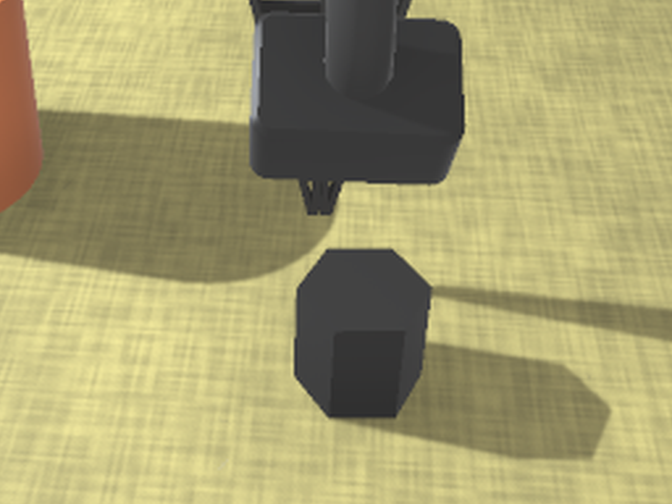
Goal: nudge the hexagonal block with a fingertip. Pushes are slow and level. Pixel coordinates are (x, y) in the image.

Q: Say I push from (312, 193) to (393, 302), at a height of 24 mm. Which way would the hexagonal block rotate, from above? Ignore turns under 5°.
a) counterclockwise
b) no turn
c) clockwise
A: c
